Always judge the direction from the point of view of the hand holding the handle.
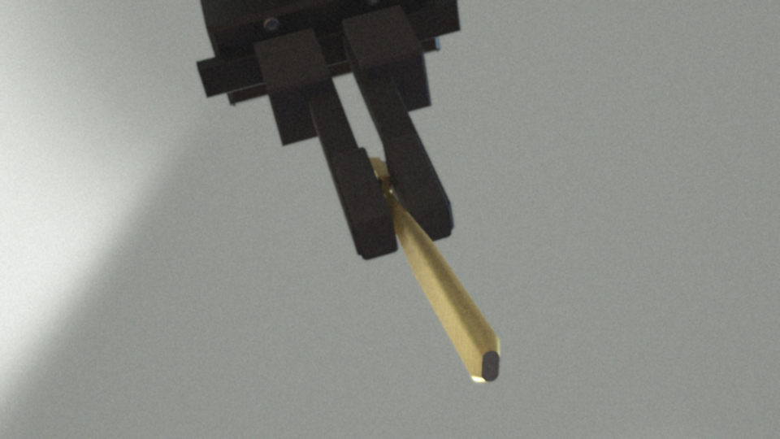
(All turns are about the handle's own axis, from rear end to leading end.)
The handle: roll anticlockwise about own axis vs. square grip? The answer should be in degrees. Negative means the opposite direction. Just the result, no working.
+15

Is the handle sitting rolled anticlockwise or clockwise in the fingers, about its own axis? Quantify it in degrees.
anticlockwise, 15 degrees
